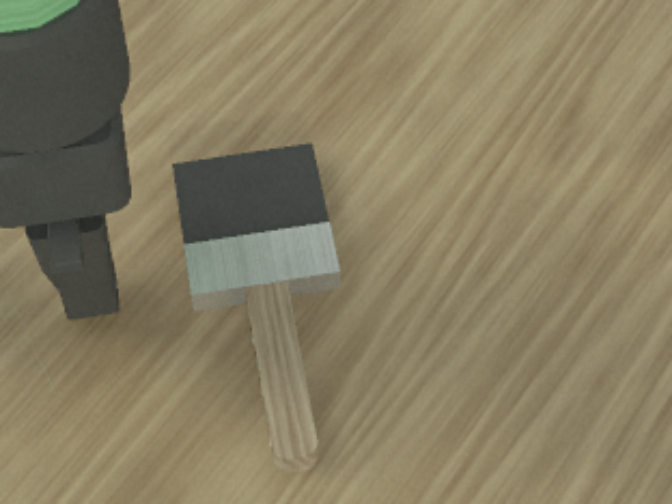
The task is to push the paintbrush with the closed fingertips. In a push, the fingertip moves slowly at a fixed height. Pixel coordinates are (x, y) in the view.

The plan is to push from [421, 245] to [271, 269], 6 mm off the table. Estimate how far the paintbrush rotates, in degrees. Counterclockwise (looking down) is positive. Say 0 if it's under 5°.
0
